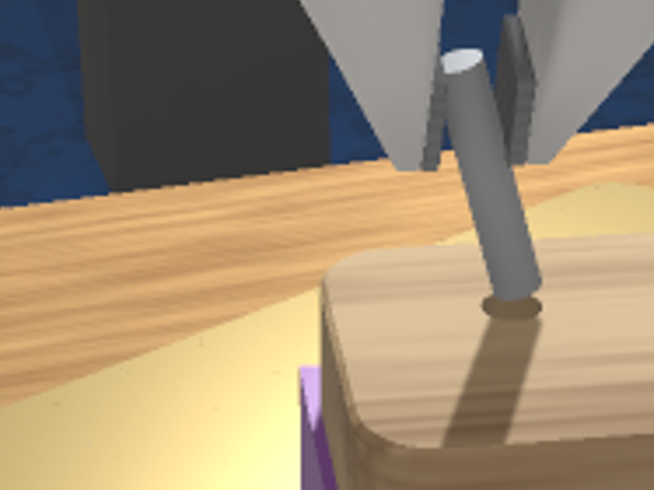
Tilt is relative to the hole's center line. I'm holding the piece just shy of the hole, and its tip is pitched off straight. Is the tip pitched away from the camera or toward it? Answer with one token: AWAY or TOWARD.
AWAY
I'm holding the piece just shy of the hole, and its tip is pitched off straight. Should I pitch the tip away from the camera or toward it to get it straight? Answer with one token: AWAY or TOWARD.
TOWARD
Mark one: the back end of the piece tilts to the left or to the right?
left
